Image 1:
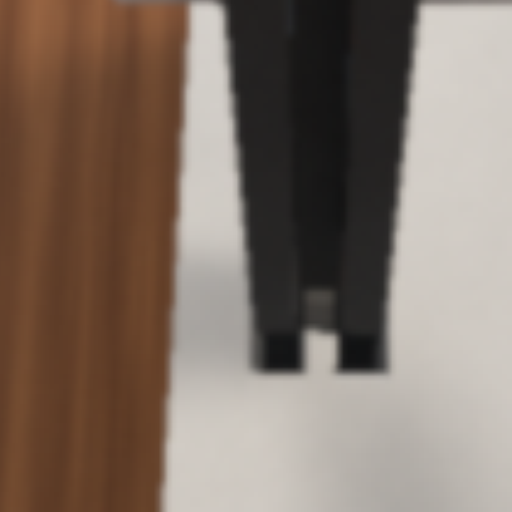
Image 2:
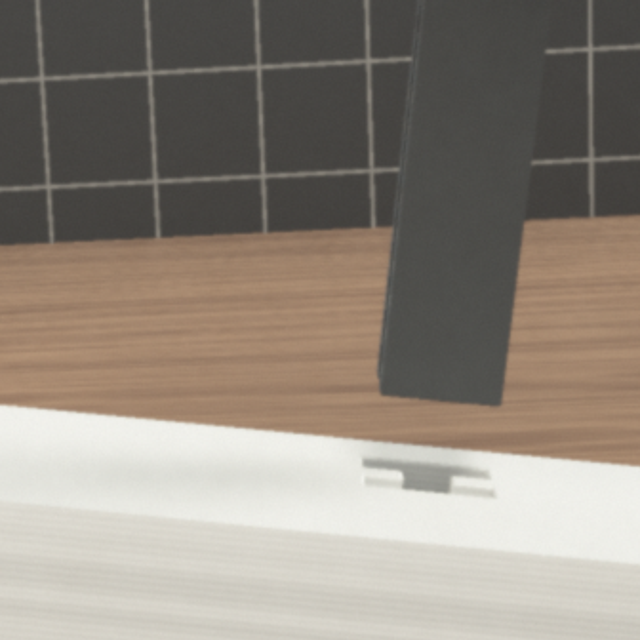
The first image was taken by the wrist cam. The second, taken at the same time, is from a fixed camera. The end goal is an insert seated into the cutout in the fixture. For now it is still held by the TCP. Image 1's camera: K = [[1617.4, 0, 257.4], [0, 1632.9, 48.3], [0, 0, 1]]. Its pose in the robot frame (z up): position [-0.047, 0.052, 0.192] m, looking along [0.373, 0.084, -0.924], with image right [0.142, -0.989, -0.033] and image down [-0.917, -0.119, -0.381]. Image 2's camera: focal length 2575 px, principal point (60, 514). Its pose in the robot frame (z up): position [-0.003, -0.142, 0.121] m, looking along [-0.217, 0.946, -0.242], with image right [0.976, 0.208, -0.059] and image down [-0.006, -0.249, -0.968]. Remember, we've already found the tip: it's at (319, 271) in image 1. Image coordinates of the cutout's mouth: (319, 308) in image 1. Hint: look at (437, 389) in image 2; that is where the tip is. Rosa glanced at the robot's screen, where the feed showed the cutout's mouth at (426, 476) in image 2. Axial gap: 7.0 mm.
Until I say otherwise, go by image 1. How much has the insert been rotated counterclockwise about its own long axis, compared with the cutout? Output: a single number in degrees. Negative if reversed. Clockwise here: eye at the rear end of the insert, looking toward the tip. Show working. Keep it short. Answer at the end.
Across its tip, its midline runs from (254, 270) to (384, 272)
Matched to the cutout, that would run from (254, 270) to (384, 272)
So it's rolled about 0°
So: 0
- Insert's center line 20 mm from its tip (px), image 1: (320, 141)
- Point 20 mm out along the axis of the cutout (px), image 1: (321, 192)
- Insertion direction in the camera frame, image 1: [0.03, 0.50, 0.86]
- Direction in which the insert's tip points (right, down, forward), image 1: [0.03, 0.50, 0.86]
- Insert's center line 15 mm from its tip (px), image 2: (459, 198)
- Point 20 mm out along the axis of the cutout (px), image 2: (456, 224)
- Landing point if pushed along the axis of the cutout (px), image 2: (427, 476)
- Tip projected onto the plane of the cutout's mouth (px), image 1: (318, 307)

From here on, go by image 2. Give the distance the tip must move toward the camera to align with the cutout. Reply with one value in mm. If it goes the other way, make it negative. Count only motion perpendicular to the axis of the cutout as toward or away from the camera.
0.1
